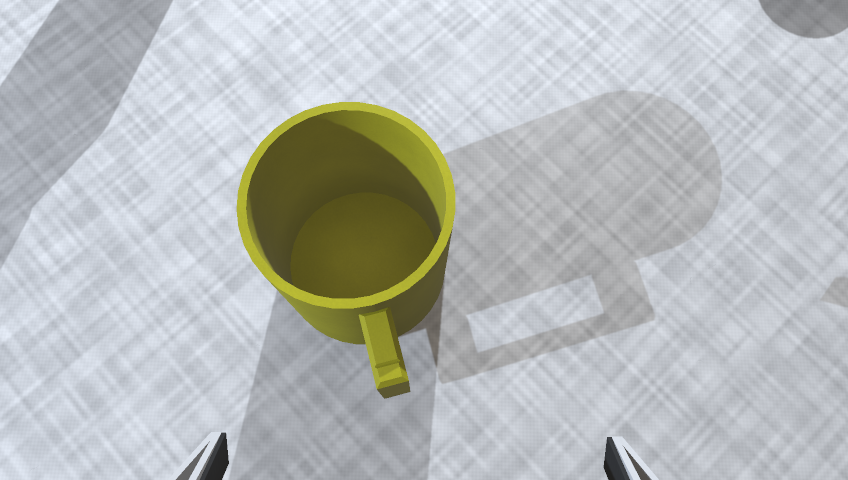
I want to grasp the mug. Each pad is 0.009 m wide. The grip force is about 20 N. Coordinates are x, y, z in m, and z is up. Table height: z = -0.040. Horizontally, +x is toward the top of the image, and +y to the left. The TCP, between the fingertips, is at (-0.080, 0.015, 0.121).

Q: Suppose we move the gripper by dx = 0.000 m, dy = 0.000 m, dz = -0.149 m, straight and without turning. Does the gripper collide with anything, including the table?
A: No.

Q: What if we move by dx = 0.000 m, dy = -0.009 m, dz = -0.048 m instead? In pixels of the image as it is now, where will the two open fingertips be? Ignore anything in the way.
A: (298, 445) and (593, 448)

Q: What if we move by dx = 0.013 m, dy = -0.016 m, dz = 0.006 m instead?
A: (294, 388) and (676, 393)

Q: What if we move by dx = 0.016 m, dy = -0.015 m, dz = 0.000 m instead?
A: (294, 381) and (661, 385)
